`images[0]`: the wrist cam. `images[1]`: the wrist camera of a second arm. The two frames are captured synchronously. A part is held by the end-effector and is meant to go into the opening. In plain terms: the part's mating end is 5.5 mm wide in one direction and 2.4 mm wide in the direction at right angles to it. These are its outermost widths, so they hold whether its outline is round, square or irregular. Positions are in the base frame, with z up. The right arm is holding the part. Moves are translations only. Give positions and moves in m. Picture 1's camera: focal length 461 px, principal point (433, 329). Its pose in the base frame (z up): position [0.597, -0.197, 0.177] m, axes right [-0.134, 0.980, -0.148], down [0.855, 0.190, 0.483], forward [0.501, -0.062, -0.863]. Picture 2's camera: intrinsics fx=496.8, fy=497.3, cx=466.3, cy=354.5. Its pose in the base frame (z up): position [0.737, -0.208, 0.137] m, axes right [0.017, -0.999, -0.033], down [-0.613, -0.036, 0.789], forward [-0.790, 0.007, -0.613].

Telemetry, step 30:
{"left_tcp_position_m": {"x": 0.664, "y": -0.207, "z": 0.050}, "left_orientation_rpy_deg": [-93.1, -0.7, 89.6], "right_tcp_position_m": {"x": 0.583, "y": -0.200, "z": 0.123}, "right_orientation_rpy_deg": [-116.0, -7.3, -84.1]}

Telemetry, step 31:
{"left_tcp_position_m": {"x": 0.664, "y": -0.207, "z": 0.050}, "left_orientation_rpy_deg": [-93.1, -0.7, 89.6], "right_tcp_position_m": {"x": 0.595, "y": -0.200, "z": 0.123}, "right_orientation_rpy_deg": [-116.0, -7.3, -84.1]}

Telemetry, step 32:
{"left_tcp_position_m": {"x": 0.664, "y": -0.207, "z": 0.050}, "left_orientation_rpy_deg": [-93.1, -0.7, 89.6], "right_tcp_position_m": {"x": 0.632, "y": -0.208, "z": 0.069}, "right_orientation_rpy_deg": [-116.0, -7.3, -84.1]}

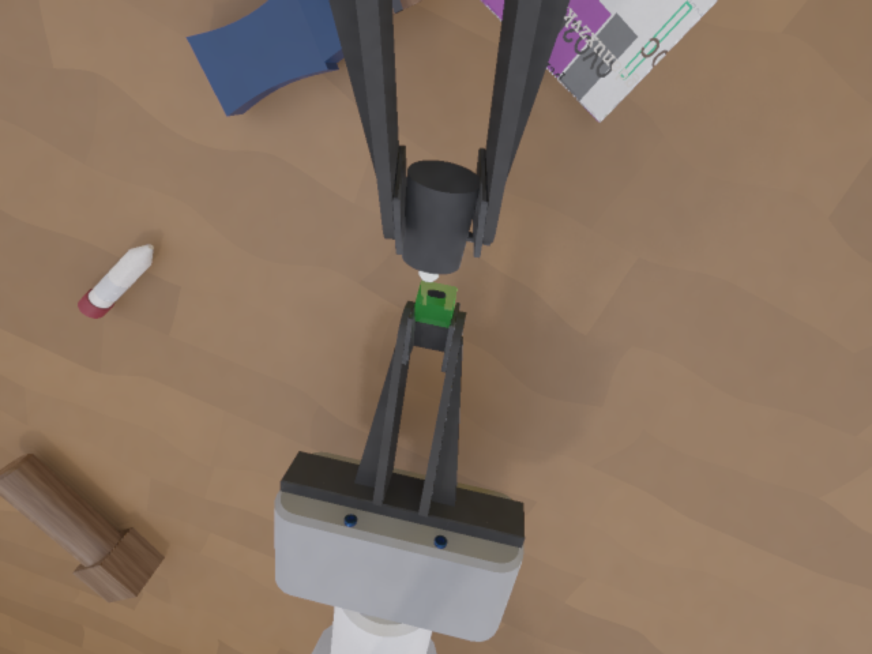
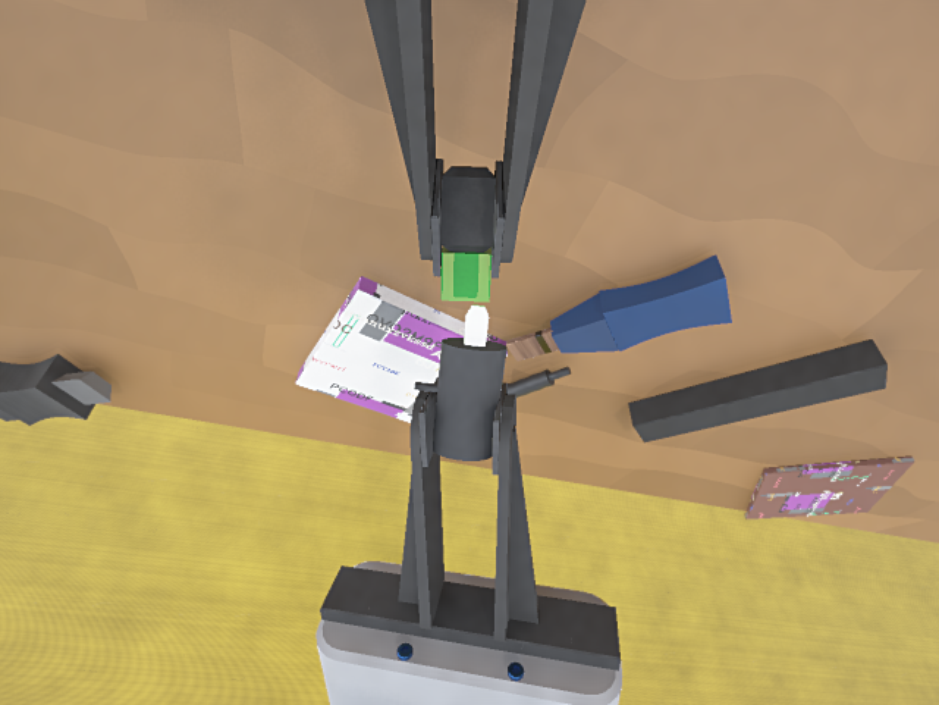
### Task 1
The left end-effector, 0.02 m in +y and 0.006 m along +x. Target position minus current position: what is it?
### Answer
{"x": 0.006, "y": 0.020, "z": 0.000}

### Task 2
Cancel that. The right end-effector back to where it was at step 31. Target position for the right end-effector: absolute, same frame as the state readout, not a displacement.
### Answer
{"x": 0.595, "y": -0.200, "z": 0.123}

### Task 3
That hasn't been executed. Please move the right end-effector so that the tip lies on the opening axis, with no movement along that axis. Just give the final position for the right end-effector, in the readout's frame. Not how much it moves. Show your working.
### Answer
Now at {"x": 0.632, "y": -0.208, "z": 0.069}
Move by {"x": 0.001, "y": 0.003, "z": 0.002}
x: 0.632 + 0.001 = 0.633
y: -0.208 + 0.003 = -0.205
z: 0.069 + 0.002 = 0.071
Answer: {"x": 0.633, "y": -0.205, "z": 0.071}
